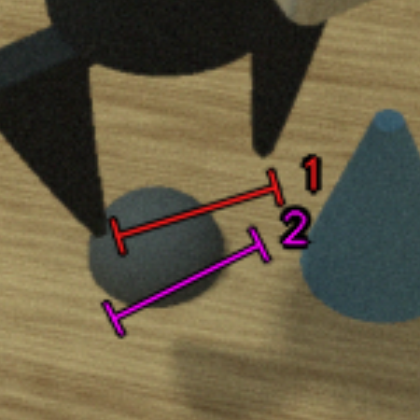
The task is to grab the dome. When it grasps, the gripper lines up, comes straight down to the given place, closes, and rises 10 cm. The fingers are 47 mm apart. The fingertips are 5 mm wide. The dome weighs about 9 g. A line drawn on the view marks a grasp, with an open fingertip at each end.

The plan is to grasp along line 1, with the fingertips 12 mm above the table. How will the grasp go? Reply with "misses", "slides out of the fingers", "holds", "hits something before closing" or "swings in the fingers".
hits something before closing
